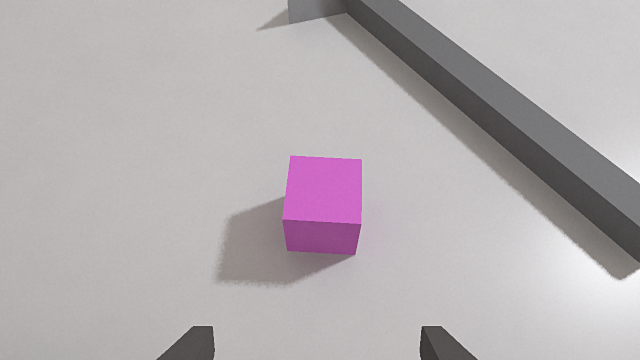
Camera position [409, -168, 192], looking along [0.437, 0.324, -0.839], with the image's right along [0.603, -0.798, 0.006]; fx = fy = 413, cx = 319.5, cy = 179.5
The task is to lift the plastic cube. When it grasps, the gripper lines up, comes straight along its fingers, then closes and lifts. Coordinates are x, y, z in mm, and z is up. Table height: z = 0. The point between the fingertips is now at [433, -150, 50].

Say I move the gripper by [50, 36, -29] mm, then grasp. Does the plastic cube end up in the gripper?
Yes.
